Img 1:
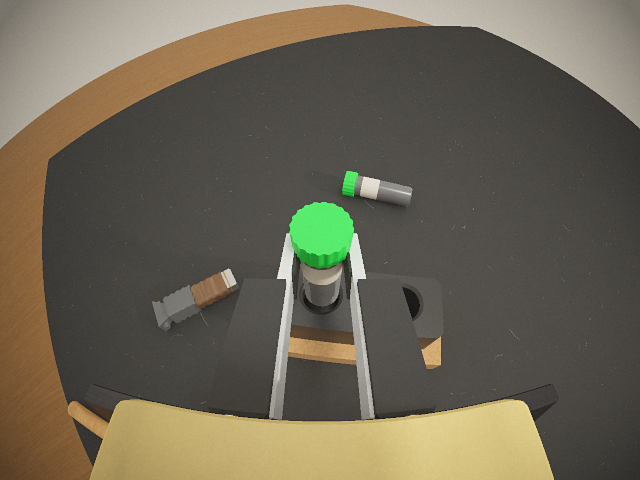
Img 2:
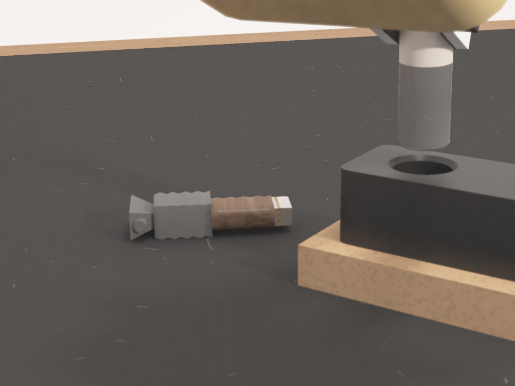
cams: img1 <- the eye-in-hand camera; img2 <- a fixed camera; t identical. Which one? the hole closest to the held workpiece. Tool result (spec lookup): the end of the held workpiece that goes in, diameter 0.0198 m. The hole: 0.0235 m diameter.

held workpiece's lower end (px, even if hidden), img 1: [321, 290]
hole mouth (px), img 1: [321, 294]
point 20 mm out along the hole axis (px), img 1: [321, 279]
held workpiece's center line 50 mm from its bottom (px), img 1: [321, 248]
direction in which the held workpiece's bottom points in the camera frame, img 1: [0.00, 0.51, 0.86]
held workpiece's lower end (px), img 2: [423, 143]
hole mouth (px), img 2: [422, 164]
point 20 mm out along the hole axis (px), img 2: [425, 114]
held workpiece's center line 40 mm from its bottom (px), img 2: [426, 41]
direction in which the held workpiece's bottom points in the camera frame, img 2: [0.04, 0.93, 0.37]
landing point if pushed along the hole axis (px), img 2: [422, 165]
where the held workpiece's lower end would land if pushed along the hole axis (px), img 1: [321, 296]
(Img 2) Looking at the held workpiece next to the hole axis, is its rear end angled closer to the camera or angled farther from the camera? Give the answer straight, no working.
closer
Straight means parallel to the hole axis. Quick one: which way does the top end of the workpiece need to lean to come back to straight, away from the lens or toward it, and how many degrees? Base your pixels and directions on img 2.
Away from the lens, 3°
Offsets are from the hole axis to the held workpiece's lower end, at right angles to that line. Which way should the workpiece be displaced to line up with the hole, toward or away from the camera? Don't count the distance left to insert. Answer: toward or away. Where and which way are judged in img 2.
away
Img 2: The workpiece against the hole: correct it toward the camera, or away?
away
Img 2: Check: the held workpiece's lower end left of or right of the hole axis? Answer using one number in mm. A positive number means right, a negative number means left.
-0.1
